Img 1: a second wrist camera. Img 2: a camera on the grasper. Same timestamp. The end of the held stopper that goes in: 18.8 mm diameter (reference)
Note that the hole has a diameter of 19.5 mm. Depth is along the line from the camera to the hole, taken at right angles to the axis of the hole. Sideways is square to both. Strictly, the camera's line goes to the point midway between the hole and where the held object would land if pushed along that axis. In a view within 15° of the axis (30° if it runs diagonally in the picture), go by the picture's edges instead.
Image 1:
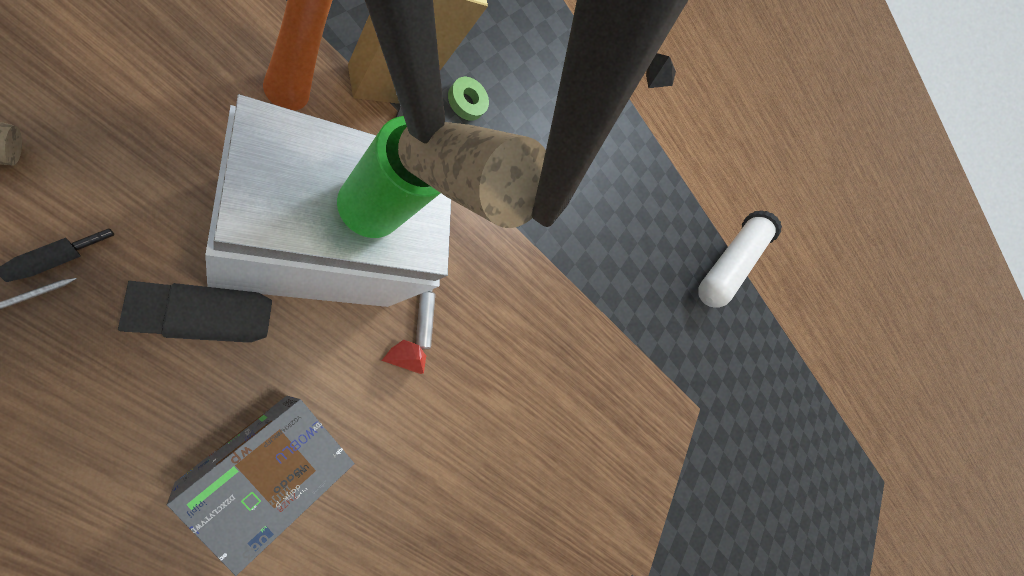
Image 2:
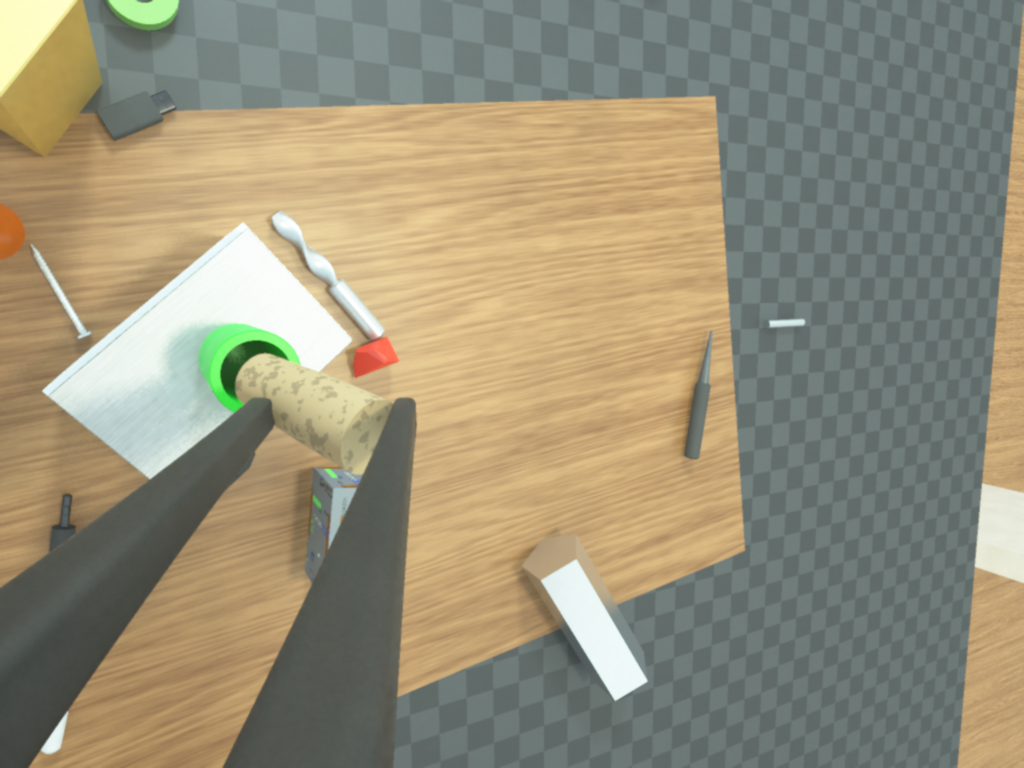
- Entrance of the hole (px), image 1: (418, 155)
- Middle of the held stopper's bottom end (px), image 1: (423, 148)
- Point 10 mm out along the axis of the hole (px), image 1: (431, 141)
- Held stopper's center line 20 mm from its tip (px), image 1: (461, 162)
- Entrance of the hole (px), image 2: (256, 374)
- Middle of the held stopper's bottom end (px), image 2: (259, 380)
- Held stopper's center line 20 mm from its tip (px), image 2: (308, 405)
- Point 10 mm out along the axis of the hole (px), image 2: (261, 377)
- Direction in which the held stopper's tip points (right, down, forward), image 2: [-0.81, -0.33, 0.48]
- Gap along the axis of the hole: 6.2 mm
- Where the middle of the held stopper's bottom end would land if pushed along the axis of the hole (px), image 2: (256, 377)
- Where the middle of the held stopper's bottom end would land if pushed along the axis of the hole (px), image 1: (415, 157)
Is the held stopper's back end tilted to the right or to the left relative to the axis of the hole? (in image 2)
Right
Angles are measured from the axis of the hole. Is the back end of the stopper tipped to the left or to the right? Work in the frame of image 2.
right
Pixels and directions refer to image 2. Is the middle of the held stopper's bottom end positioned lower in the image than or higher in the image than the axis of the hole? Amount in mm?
1.1 mm lower
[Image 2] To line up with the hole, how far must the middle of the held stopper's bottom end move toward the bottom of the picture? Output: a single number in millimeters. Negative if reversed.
-1.1
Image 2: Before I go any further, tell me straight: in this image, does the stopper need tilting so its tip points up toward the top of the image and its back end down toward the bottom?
No
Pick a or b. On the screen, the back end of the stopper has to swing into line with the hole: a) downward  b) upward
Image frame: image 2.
b
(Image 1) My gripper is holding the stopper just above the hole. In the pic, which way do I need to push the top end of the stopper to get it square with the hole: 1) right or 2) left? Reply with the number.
2
